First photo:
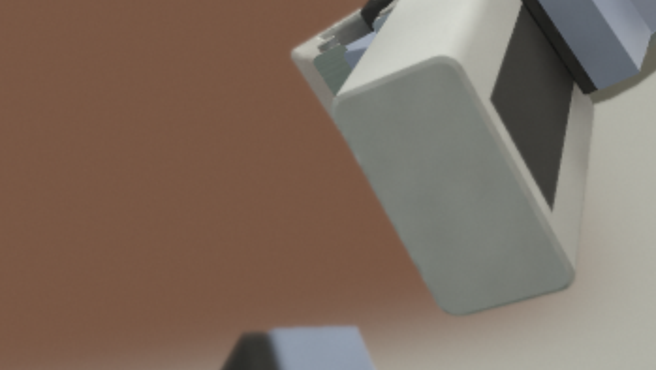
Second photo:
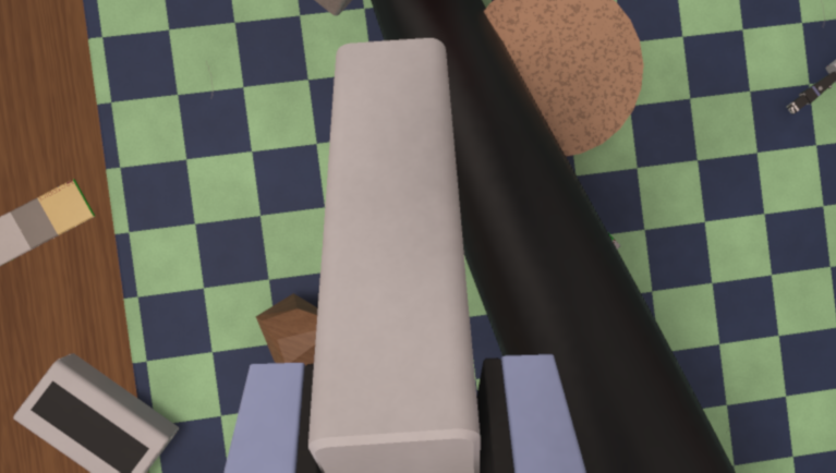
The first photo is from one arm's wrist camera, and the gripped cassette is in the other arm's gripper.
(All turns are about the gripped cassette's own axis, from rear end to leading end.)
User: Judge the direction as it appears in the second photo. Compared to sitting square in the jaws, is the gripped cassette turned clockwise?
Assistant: no
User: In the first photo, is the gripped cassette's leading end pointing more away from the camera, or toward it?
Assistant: toward
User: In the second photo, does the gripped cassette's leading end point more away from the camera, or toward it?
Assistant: away
